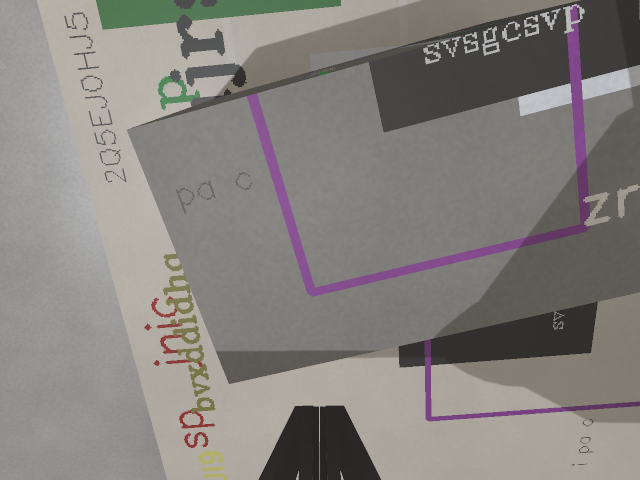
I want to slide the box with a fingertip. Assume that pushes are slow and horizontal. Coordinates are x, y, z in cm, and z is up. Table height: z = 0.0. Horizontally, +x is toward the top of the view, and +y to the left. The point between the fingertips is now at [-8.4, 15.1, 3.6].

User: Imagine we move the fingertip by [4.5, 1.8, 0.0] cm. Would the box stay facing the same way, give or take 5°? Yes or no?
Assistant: No

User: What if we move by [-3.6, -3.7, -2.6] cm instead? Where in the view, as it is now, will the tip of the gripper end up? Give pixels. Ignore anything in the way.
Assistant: [441, 458]

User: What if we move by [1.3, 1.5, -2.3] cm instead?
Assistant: [262, 325]
